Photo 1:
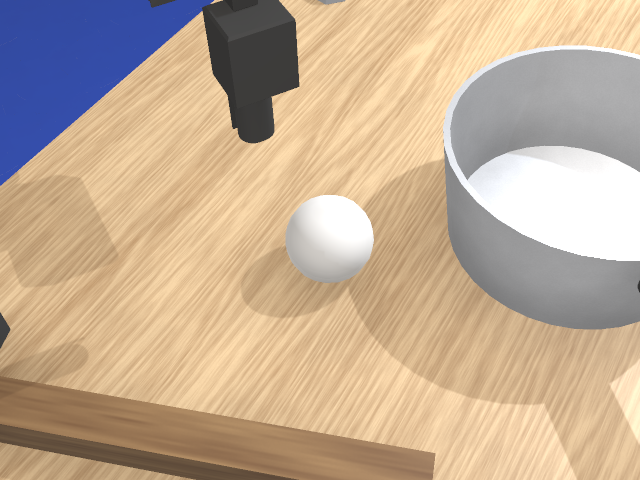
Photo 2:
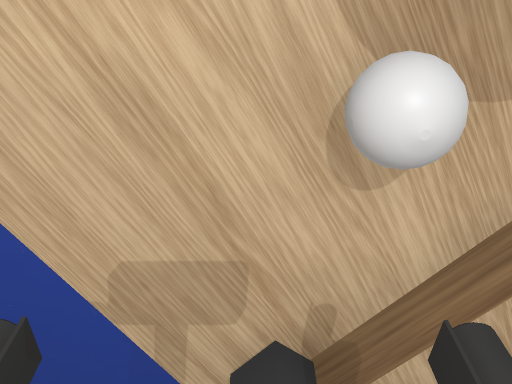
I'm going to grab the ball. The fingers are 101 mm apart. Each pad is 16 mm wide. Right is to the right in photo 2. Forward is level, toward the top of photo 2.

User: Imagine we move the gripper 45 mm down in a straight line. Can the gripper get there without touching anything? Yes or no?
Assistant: Yes
